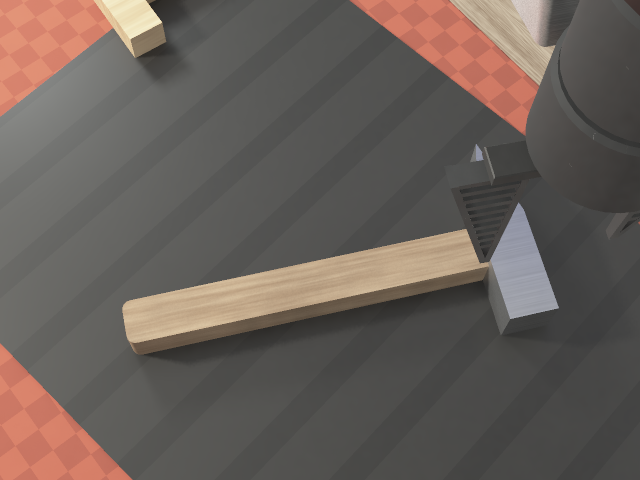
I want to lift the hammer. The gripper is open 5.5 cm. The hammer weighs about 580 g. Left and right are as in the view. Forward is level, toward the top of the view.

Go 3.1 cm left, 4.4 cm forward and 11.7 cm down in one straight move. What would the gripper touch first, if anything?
The hammer
